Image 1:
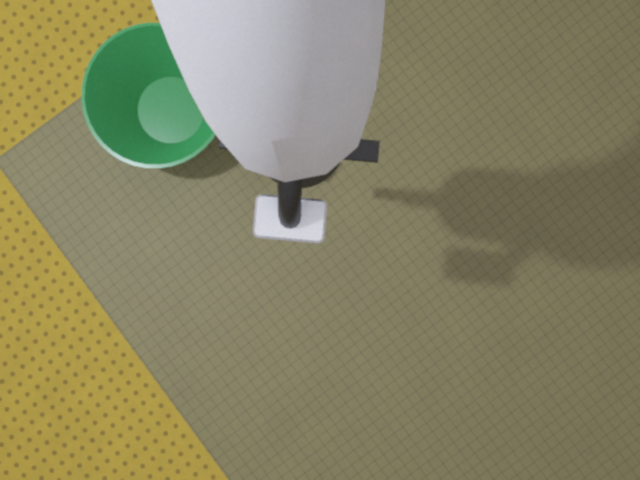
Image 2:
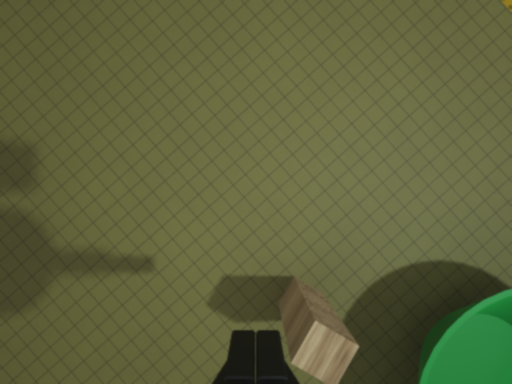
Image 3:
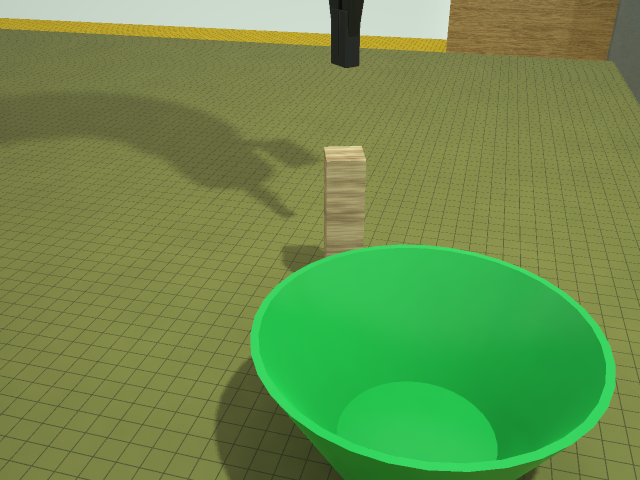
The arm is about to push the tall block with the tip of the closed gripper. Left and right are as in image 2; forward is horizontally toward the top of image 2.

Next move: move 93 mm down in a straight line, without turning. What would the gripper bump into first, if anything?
Nothing
